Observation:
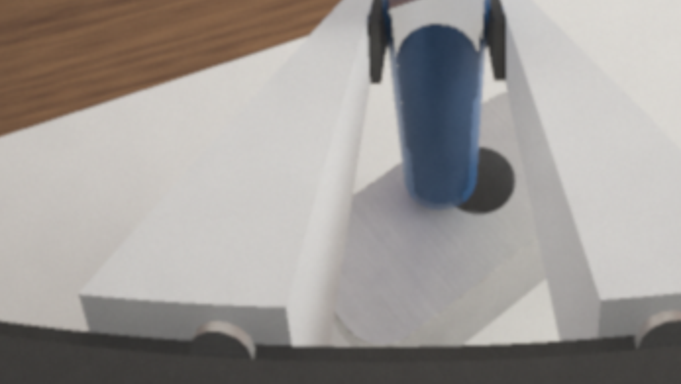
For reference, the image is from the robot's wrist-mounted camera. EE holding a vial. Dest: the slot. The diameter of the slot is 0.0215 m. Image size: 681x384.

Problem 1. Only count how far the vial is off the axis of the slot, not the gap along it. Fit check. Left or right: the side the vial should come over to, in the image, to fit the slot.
Right
